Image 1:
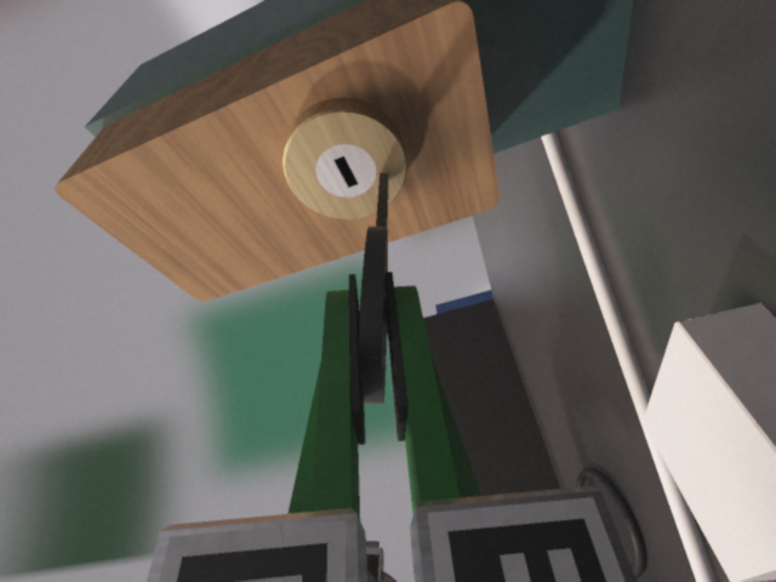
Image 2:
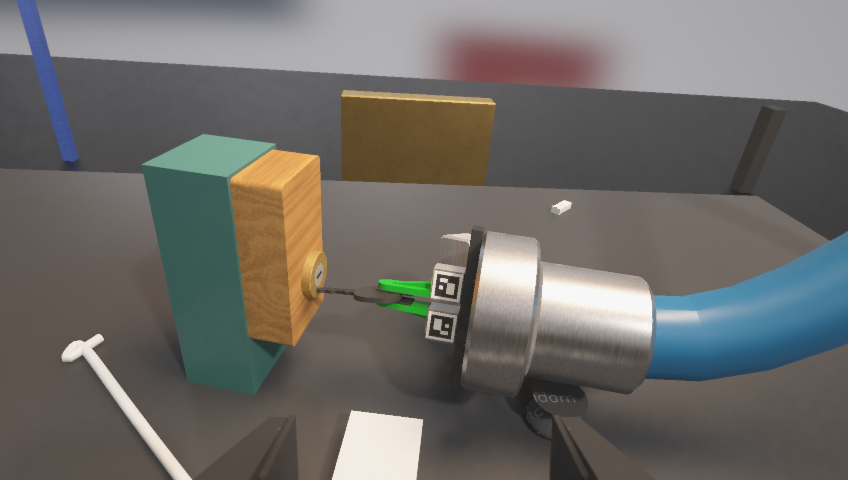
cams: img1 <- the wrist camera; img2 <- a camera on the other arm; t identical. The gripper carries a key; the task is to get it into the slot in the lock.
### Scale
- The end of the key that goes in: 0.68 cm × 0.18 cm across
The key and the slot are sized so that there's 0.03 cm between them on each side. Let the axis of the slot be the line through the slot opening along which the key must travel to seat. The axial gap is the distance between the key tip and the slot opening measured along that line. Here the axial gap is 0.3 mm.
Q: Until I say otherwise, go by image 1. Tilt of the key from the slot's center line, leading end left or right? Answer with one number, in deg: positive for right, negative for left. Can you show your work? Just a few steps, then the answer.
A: Leading end at (384, 177)
30 mm back along its center line: (378, 287)
If it were straight, that would be at (397, 282)
The difference has a component of 19.4 px left
At about 5.98 px/mm, that's 19.4 / 5.98 = 3.2 mm
Its back end leans asin(3.2 / 30) = 6° that way, so its leading end points right
=> +6

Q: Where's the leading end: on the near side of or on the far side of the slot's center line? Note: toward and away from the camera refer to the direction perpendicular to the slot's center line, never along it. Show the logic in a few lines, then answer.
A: Image 1: leading end at (384, 177), slot at (346, 172)
Image 2: leading end at (317, 289), slot at (319, 274)
Let g be the gap along the axis, d the offset away from image 1's camera, and s the offset to the right in image 1
s ≈ 8.1 mm
In image 1 it looks 1.0 mm out along the axis: 0.54 g + 0.84 d - 0.08 s = 1.0
In image 2 it looks 0.5 mm out along the axis: 0.95 g - 0.3 d + 0.09 s = 0.5
Solving: g = 0.3 mm, d = 1.8 mm
=> far side

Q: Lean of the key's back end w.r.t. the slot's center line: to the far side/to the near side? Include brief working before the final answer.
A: If it were straight, the key would be seen about 34° from end-on
It's seen about 36° from end-on
Its back end leans 36 - 34 = 2° to the far side, so its leading end points to the near side
=> far side

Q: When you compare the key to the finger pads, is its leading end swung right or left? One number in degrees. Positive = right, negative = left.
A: +6

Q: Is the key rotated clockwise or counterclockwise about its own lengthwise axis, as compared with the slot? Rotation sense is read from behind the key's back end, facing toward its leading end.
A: clockwise

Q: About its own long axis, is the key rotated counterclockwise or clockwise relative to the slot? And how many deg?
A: clockwise, 20°
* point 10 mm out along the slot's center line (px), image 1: (346, 201)
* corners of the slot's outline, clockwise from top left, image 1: (333, 159), (344, 155), (358, 184), (348, 187)
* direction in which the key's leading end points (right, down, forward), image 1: [0.03, -0.80, 0.60]
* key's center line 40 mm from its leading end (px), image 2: (386, 294)
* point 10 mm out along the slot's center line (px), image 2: (336, 277)
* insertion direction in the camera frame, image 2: [-0.98, -0.15, 0.12]
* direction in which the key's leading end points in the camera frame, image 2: [-0.98, -0.05, 0.18]
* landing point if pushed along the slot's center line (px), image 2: (316, 289)
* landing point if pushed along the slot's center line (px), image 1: (384, 177)
